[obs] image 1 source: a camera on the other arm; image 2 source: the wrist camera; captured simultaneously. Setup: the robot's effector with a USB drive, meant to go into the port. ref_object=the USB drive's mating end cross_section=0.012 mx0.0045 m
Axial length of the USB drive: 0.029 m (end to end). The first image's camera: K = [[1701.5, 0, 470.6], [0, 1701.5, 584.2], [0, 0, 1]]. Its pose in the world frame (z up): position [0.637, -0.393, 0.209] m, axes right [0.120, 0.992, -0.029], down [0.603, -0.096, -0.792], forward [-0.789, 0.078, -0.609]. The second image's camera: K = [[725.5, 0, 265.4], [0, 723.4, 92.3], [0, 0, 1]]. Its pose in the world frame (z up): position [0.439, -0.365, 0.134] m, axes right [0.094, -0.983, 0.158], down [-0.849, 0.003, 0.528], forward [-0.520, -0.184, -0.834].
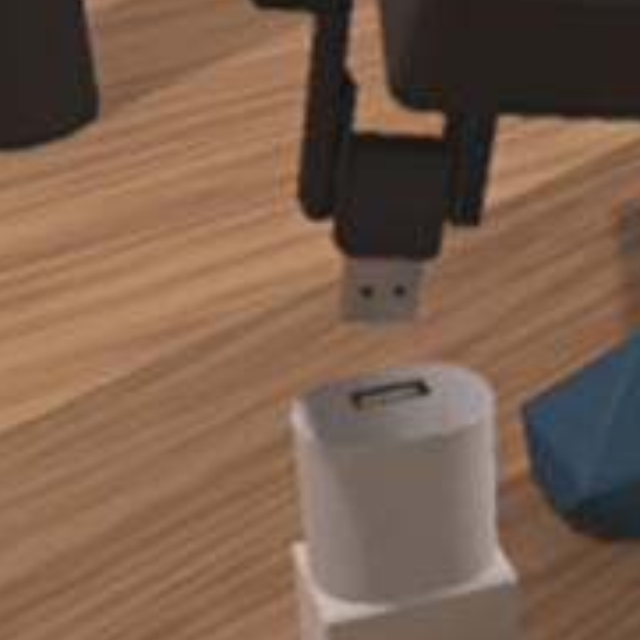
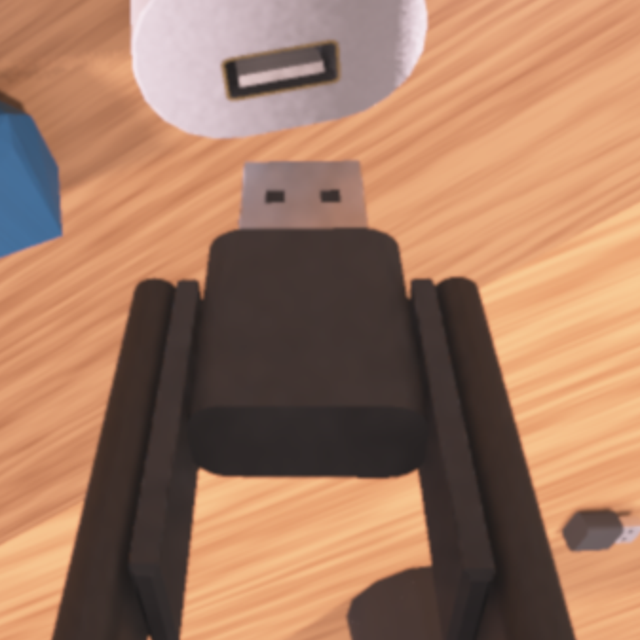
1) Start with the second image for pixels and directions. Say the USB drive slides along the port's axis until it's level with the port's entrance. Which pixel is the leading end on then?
(284, 120)
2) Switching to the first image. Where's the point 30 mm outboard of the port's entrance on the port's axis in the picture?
(378, 223)
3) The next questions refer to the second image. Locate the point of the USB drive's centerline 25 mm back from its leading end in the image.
(306, 389)
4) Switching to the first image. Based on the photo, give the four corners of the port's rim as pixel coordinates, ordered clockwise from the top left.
(348, 393), (421, 379), (430, 393), (356, 408)
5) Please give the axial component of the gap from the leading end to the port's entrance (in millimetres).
10 mm
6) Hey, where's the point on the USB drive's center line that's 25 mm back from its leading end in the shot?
(395, 170)
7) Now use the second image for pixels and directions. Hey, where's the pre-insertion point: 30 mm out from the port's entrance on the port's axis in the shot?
(351, 267)
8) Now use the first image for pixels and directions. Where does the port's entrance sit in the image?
(389, 393)
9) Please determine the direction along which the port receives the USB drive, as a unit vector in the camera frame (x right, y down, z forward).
[0.03, 0.79, 0.61]
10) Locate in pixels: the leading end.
(376, 317)
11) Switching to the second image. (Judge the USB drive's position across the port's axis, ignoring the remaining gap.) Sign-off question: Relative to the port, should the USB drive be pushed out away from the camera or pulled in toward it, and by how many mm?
In toward the camera, 7 mm
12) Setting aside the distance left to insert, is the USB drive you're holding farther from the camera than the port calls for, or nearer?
Farther
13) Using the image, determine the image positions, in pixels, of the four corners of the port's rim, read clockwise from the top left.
(223, 61), (335, 41), (338, 79), (229, 99)
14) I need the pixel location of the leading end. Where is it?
(302, 176)
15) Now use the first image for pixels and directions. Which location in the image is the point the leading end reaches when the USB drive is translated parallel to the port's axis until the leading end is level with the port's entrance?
(380, 373)
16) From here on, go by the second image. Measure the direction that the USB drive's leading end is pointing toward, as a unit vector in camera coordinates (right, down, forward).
[0.03, -0.55, 0.84]
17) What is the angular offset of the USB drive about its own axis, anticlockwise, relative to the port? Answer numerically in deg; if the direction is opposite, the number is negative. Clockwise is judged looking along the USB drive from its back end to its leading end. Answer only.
-4.1
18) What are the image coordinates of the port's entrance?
(282, 70)
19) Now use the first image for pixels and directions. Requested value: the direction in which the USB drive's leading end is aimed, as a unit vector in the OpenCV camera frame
[-0.15, 0.82, 0.56]
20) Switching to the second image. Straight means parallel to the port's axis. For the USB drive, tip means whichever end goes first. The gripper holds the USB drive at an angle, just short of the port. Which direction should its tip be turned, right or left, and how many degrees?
Left, 10.6 degrees
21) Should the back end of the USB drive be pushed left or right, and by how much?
Right, 10.6°
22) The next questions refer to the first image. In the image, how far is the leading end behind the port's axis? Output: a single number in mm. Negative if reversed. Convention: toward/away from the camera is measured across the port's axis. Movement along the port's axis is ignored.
7
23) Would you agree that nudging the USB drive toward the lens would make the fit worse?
No
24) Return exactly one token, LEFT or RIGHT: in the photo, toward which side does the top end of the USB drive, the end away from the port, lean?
RIGHT
